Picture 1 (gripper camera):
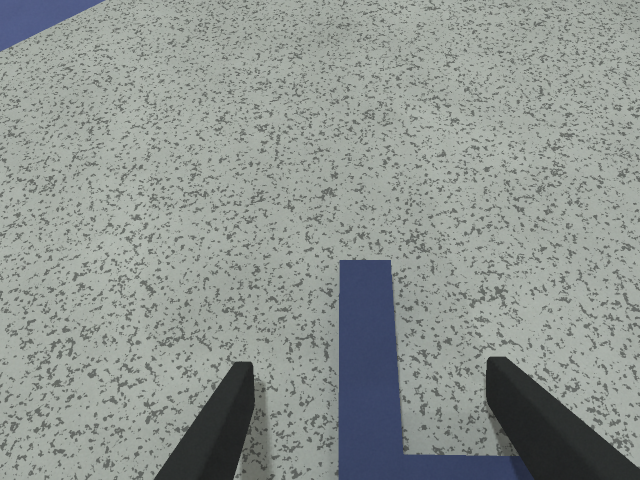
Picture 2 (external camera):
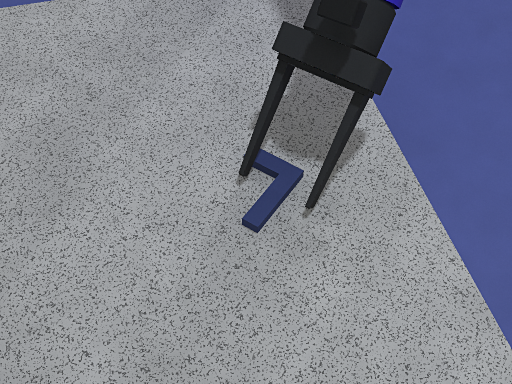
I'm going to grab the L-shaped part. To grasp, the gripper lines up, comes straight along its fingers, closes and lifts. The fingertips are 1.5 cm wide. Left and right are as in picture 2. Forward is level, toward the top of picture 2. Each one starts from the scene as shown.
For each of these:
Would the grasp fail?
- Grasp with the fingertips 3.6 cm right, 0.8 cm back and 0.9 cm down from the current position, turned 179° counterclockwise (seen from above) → Yes
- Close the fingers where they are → No
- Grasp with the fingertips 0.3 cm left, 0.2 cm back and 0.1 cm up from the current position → No
